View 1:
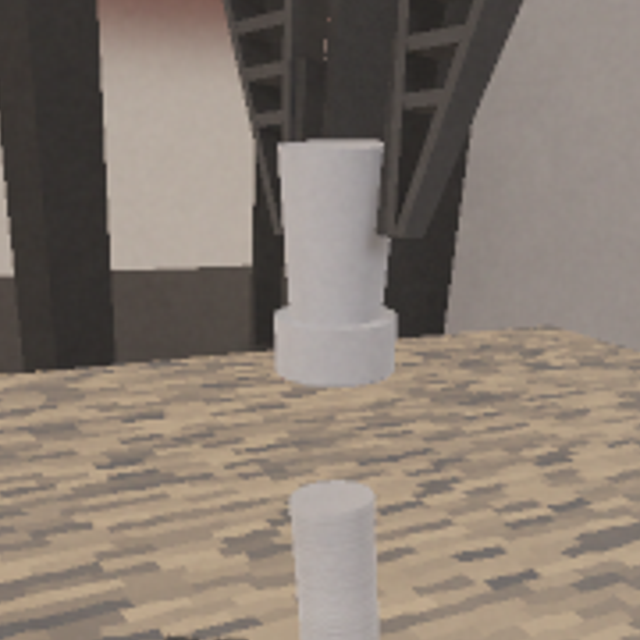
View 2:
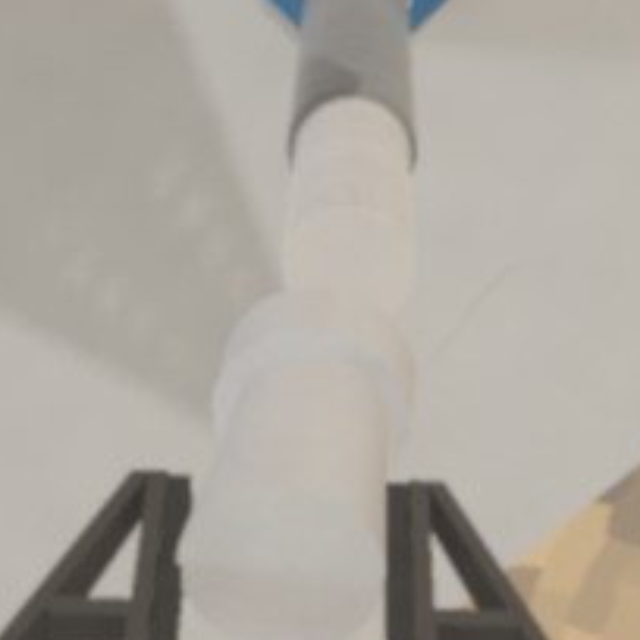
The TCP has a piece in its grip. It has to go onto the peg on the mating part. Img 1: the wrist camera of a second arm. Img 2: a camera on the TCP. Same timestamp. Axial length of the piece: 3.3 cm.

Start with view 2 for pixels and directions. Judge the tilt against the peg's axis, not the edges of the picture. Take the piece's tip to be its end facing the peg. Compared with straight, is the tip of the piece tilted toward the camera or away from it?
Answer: The tip is tilted 2° toward the camera.
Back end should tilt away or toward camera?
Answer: toward
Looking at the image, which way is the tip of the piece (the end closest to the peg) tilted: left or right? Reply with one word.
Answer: right
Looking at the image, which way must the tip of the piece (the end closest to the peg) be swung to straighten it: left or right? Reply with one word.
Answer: left
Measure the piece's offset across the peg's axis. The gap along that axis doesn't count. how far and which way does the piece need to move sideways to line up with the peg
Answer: 2.6 mm right
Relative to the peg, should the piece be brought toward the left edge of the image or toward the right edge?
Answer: It should be brought toward the right edge.
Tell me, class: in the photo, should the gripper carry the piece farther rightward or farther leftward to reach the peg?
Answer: It should carry it farther rightward.
